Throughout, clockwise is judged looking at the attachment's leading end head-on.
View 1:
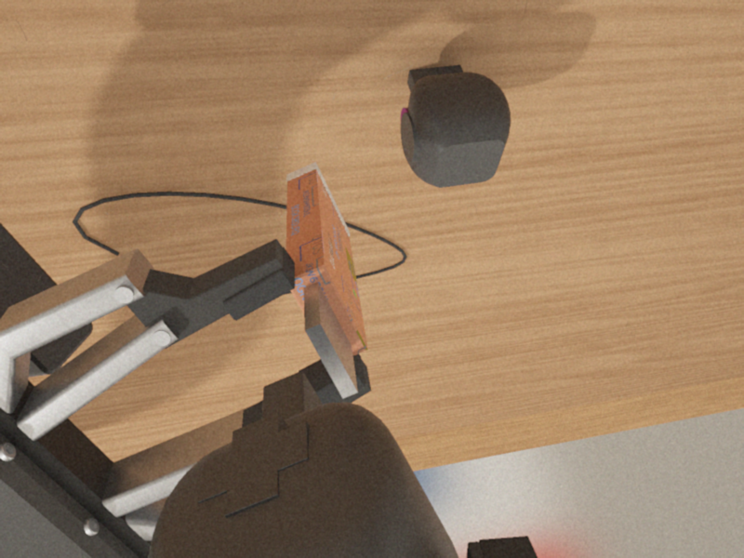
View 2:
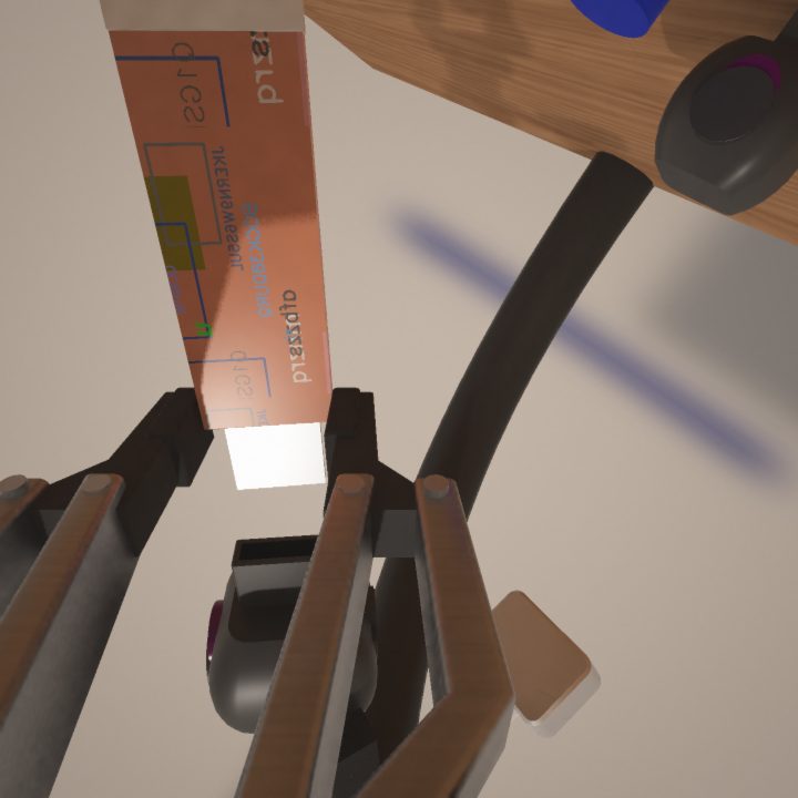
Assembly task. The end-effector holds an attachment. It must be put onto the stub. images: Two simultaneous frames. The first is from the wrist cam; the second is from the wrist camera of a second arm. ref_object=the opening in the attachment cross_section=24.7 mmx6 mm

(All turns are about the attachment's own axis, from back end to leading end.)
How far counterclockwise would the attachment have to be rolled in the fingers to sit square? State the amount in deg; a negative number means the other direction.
+23.5
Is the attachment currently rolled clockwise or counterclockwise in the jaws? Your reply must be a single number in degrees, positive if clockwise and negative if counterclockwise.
+23.5
